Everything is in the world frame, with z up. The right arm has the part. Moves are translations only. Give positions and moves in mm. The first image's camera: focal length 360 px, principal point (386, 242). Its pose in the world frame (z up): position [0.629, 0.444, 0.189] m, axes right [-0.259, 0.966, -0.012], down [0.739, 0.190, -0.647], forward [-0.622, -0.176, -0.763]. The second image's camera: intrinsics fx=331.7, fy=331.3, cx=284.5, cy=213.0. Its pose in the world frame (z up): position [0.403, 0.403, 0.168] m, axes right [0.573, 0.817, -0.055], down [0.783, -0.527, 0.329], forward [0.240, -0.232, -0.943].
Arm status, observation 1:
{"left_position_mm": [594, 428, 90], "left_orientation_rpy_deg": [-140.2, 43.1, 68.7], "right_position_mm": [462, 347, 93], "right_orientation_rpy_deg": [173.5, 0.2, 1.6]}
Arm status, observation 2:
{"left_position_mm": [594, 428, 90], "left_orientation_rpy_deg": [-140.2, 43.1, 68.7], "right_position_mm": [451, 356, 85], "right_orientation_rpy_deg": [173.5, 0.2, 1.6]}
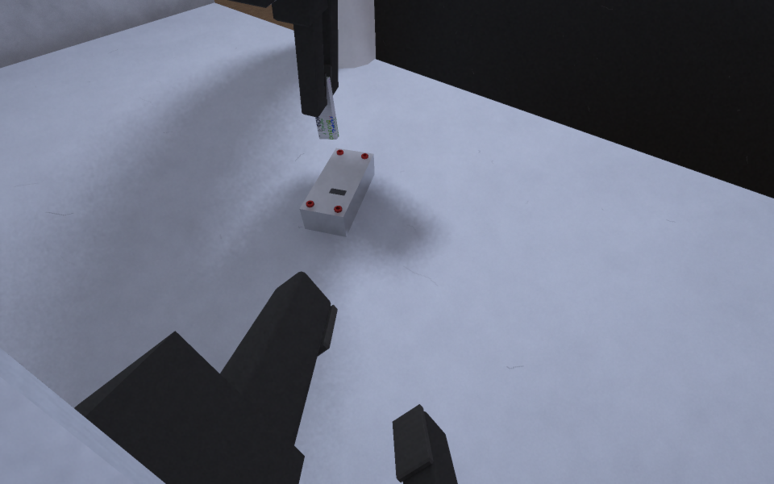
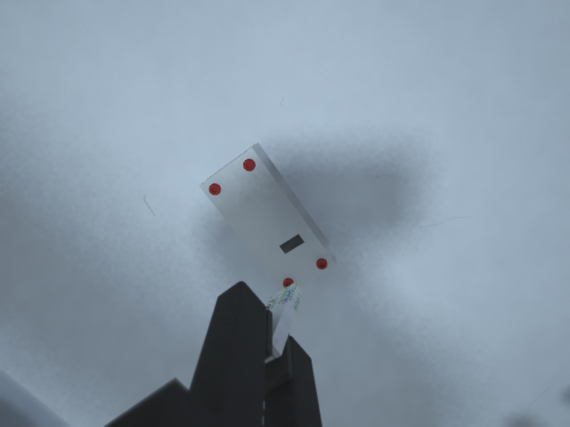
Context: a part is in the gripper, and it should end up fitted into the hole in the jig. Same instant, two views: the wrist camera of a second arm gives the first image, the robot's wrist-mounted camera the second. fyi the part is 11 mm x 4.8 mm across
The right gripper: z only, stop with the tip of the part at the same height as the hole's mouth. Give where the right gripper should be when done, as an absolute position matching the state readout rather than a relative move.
[451, 356, 41]
